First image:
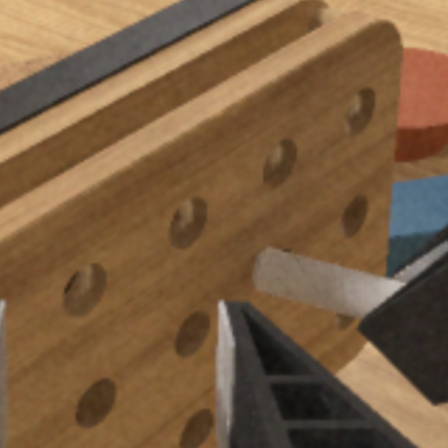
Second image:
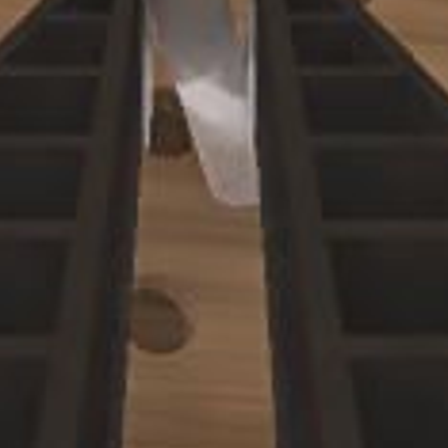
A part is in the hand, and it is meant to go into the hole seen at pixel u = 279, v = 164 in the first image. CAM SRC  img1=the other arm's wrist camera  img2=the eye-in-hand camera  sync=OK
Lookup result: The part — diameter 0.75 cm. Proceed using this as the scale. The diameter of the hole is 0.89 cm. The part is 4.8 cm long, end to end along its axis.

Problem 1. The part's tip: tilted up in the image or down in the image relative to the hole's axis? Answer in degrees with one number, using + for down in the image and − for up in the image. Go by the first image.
10
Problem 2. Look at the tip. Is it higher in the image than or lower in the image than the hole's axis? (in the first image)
lower
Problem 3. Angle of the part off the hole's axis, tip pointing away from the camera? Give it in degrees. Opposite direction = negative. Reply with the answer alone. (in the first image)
-20
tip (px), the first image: (257, 267)
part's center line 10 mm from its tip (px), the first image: (315, 282)
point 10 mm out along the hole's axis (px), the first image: (328, 184)
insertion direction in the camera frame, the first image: [-0.70, -0.38, 0.61]
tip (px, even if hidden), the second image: (241, 180)
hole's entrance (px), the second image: (158, 313)
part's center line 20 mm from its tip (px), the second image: (216, 92)
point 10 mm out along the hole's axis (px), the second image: (178, 286)
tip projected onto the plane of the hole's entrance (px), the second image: (236, 187)
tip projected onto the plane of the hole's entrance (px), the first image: (246, 262)
